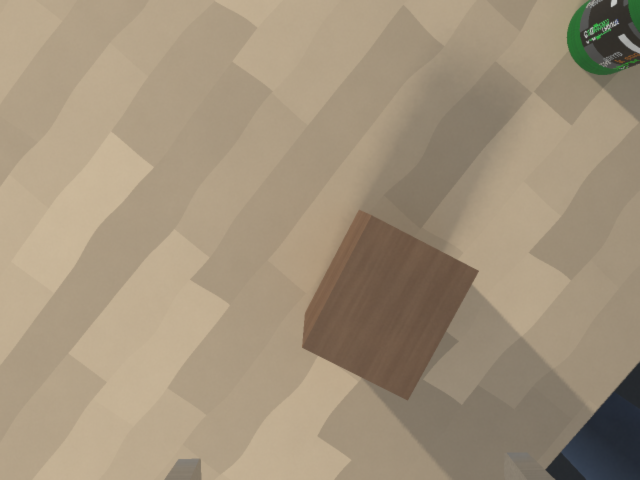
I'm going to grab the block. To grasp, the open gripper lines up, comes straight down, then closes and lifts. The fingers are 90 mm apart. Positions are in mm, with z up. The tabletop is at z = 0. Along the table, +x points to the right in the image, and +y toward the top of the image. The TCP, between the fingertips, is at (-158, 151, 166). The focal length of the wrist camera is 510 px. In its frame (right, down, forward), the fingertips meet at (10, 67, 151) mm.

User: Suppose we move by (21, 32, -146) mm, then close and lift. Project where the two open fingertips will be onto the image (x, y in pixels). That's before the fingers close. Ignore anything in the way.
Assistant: (292, 278) and (448, 276)

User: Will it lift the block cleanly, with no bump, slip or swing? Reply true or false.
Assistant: true
